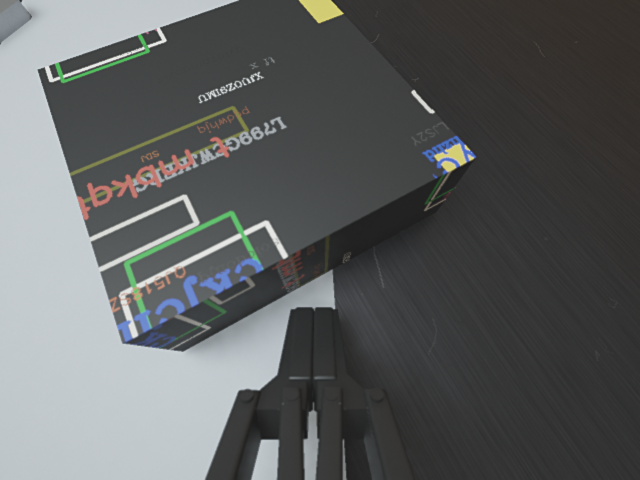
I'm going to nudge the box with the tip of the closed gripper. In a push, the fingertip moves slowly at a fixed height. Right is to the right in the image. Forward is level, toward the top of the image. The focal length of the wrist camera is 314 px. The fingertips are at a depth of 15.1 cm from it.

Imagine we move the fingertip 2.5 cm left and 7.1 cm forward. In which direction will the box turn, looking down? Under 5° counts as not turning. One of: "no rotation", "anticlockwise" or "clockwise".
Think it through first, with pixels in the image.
The push goes from (314, 322) to (270, 195).
In the image, it goes mostly up.
The center of mass is at (251, 146). Projected to the push's height, it's at (255, 159).
The push's line passes through the center of mass.
Pushing up, through the center of mass, slides it with almost no turn.
Answer: no rotation

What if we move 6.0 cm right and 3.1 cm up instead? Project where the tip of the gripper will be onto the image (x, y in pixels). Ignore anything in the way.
(467, 310)

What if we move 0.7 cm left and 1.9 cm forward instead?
(300, 283)
